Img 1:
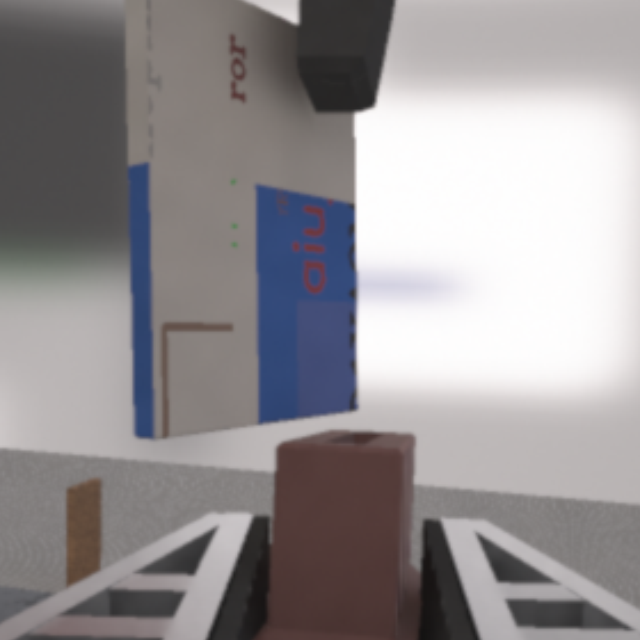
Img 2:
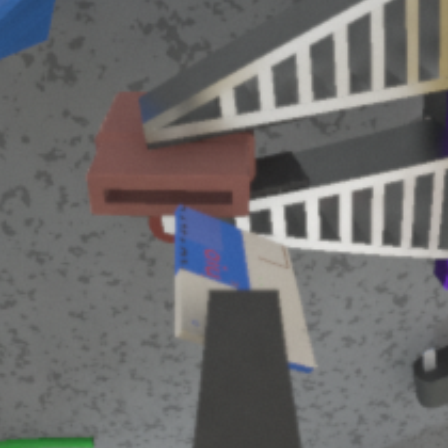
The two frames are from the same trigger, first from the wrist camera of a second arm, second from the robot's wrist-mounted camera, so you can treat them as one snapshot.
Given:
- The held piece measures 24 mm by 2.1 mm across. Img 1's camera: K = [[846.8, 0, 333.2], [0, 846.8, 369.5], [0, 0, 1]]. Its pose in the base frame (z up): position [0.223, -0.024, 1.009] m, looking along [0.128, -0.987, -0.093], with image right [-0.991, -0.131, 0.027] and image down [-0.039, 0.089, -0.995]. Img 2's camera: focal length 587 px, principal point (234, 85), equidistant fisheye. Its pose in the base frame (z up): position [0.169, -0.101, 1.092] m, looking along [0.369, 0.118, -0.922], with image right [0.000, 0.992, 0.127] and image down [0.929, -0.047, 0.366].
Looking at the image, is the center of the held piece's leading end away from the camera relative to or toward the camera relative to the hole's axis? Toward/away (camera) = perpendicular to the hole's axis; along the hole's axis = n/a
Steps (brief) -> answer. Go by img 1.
Img 1: leading end at (261, 423), hole at (358, 436)
Img 2: leading end at (232, 229), hole at (167, 197)
Let g be the gap along the axis, d the offset away from img 1's camera, and s the offset to the right in img 1
s ≈ -8.4 mm
In img 1 it looks 0.7 mm out along the axis: 1.0 g + 0.04 d = 0.7
In img 2 it looks 13.6 mm across the axis (right is positive): -0.94 d - 0.35 s = 13.6
Solving: g = 1.2 mm, d = -11.3 mm
Answer: Toward
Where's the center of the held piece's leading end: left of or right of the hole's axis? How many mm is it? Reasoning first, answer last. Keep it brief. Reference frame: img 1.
Leading end at (261, 423), hole at (358, 436)
Gap along the axis ≈ 1.3 mm
Pushed straight in, it lands at (260, 439)
Its miss has a component of 97.6 px left
Scale that way ≈ 11.64 px/mm
Offset = 97.6 / 11.64 = 8.4 mm
Answer: 8.4 mm left
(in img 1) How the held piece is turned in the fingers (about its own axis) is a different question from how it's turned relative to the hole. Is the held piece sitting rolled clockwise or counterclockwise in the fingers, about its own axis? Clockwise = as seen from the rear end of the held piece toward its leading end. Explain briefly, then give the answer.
Across its leading end, its midline runs from (251, 422) to (271, 423)
Square in the fingers, that would run from (248, 423) to (274, 423)
So it's rolled about 29° clockwise
Answer: Clockwise
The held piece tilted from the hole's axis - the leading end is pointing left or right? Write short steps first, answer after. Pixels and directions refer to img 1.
Leading end at (261, 423)
30 mm back along its center line: (255, 37)
If it were straight, that would be at (278, 49)
The difference has a component of 21.2 px left
At about 12.69 px/mm, that's 21.2 / 12.69 = 1.7 mm
Its rear end leans asin(1.7 / 30) = 3° that way, so its leading end points right
Answer: Right
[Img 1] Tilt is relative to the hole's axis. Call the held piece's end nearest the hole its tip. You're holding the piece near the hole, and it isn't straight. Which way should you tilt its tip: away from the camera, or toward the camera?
toward
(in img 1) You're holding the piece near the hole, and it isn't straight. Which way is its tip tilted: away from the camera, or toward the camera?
away
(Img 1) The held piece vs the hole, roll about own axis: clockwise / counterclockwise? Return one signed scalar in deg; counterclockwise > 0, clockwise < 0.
-29
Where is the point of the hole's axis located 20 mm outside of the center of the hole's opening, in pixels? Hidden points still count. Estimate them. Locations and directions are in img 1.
(368, 222)
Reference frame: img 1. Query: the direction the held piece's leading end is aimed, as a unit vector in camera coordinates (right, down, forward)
[0.01, 1.00, 0.04]
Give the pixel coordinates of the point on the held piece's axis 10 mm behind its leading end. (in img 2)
(236, 262)
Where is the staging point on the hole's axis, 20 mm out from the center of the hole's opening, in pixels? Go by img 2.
(155, 262)
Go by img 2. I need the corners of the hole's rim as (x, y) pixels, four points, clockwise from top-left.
(102, 188), (232, 190), (232, 205), (104, 203)
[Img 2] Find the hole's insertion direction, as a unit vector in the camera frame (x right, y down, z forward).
[0.00, -0.37, 0.93]
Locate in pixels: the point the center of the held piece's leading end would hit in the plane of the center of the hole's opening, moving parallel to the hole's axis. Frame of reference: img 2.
(232, 225)
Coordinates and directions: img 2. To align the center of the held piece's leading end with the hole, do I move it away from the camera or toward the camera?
Toward
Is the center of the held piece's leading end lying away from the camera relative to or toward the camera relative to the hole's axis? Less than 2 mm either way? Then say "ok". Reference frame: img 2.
Away
